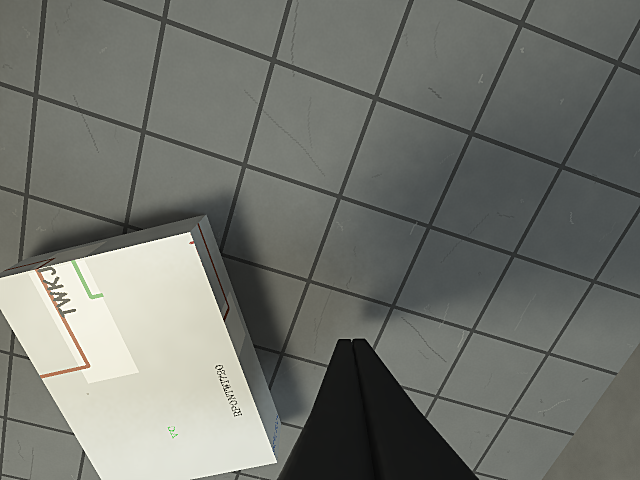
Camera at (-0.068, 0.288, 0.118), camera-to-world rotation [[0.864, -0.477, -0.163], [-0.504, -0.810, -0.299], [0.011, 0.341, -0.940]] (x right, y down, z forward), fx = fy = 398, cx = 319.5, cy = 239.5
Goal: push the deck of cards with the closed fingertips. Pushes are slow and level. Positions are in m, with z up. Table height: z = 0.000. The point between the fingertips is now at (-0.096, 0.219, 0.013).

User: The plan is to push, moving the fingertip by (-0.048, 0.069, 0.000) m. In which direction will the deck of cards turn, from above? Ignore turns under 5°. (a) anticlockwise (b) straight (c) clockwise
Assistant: a

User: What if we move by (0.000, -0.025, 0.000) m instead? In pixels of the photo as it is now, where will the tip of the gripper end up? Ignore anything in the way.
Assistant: (388, 402)
